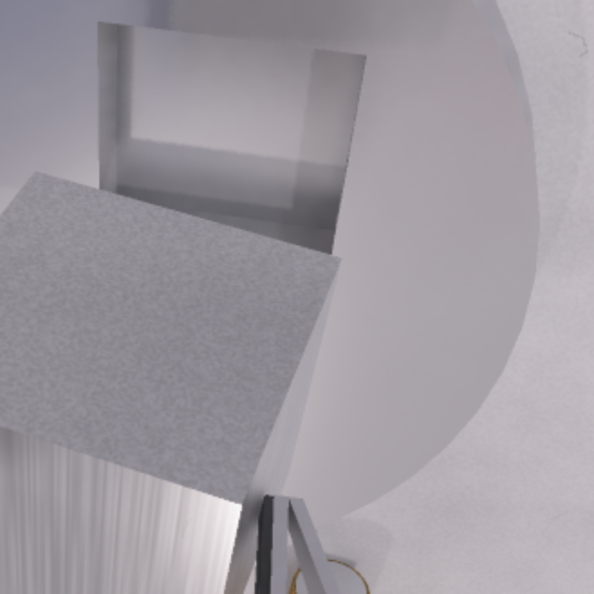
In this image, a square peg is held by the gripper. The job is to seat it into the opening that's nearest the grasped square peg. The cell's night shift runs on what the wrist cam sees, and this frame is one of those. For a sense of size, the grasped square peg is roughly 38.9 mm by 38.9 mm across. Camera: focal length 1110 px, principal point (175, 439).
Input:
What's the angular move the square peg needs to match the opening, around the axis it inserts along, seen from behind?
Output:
3 degrees counterclockwise
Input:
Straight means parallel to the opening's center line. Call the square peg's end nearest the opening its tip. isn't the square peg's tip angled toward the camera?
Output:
yes
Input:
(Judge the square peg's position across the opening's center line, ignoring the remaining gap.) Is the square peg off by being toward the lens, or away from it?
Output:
Away from the lens, 2 mm.
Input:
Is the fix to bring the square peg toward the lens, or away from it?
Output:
Toward the lens, 2 mm.
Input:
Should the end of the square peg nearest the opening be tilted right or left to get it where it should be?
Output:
left
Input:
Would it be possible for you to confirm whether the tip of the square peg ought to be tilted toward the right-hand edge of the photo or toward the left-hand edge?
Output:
It ought to be tilted toward the left-hand edge.
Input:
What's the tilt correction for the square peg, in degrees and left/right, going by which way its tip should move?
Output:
9° left
